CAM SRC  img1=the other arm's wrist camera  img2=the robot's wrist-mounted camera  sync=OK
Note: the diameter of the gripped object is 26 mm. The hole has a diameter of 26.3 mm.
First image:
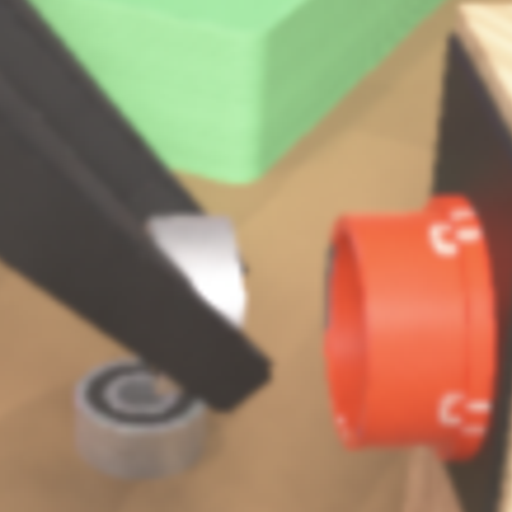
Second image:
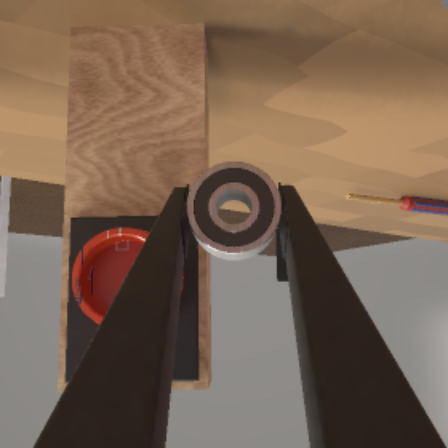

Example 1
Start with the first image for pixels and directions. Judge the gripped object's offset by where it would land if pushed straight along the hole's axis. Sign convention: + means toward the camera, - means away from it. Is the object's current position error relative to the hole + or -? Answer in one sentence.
The error is -.
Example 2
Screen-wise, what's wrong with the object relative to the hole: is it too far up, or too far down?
It's too far up on the screen.
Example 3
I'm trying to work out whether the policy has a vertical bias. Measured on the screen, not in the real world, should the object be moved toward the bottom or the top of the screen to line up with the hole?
Bottom
